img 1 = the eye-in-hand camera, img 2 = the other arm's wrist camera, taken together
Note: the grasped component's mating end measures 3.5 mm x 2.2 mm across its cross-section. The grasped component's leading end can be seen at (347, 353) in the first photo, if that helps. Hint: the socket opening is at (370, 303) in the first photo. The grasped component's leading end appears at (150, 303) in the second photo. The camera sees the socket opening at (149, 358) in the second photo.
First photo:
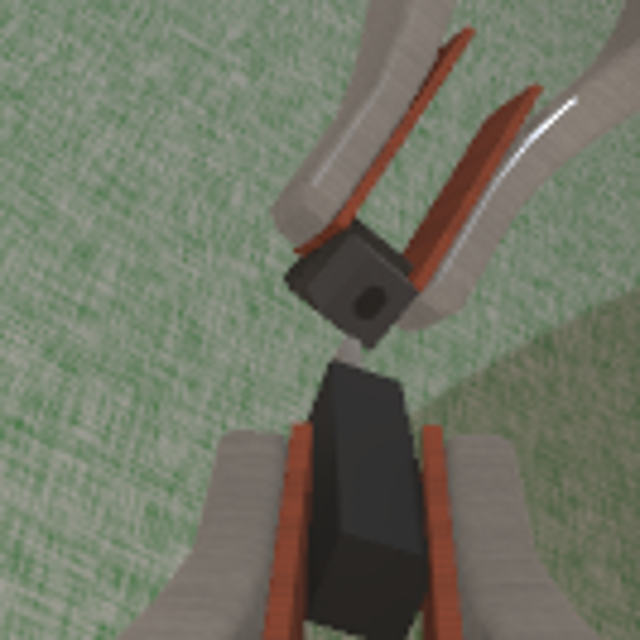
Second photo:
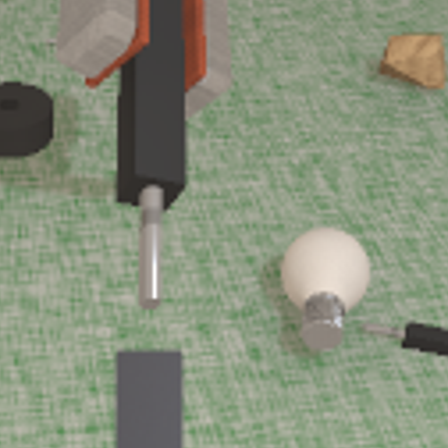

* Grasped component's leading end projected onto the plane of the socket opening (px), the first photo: (339, 337)
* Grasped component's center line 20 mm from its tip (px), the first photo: (355, 428)
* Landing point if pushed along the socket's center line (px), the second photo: (150, 368)
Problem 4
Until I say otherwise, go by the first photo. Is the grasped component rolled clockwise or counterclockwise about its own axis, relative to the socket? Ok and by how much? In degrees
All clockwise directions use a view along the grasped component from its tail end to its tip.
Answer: Can't tell exactly from this view: probably between 4 degrees counterclockwise and 38 degrees counterclockwise. I'd look again from closer, or from another side.
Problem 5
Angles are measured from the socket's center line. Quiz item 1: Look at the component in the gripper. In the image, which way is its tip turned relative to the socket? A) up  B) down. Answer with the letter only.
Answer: A
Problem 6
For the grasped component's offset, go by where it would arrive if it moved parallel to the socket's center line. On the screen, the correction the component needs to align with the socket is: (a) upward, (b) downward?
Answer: (a) upward
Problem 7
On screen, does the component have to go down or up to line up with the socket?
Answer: Up
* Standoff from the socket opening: 0.8 cm
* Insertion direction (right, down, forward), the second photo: [0.00, 0.93, -0.36]
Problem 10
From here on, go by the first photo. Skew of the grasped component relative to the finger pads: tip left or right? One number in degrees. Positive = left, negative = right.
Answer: +3
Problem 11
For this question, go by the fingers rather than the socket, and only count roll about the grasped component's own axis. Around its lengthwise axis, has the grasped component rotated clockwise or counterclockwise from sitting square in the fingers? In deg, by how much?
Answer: Unclear from this view: probably between 36 degrees clockwise and 2 degrees clockwise. A closer look or another angle would help.
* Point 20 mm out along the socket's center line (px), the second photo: (149, 186)
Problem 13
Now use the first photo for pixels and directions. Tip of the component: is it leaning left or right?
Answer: Right.
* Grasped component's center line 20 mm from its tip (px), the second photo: (151, 154)
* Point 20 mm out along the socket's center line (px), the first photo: (400, 344)
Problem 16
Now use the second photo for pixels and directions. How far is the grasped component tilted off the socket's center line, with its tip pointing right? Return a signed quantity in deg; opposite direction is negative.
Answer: 0
